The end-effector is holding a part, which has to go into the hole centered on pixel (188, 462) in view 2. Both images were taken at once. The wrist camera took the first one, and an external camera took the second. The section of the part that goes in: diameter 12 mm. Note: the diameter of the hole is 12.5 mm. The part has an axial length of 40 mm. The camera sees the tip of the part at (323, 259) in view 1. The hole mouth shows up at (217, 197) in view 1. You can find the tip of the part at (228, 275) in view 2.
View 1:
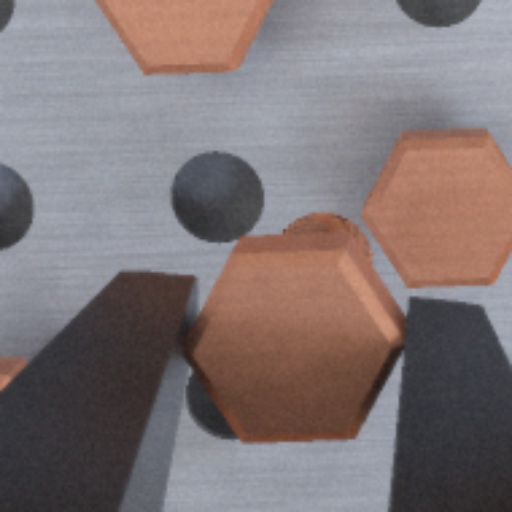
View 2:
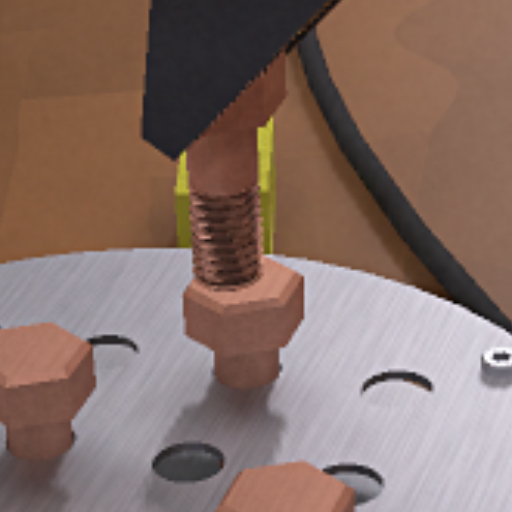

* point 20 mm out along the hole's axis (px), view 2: (181, 361)
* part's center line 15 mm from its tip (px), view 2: (224, 194)
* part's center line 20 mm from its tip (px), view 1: (309, 300)

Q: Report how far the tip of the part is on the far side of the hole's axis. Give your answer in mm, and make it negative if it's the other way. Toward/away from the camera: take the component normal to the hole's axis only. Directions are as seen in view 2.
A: 13.6

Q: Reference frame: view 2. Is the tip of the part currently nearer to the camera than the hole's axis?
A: no
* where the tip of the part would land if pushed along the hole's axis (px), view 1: (336, 215)

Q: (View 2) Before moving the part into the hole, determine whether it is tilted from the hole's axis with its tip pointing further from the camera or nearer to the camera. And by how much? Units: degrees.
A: further, 0.5°

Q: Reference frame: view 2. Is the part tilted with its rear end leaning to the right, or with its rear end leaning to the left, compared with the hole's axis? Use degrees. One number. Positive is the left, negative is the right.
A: 0.0
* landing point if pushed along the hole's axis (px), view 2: (236, 416)
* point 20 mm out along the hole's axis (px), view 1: (196, 226)

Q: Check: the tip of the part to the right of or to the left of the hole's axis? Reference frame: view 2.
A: right

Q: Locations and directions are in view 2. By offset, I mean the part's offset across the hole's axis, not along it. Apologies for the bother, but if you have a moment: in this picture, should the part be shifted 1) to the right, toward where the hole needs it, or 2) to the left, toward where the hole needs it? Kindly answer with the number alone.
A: 2

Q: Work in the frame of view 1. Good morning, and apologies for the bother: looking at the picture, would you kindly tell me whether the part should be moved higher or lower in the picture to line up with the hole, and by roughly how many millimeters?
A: Higher, by 2.6 mm

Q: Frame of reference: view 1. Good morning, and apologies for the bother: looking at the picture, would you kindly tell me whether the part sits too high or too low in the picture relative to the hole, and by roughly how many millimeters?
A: Too low, by 2.6 mm
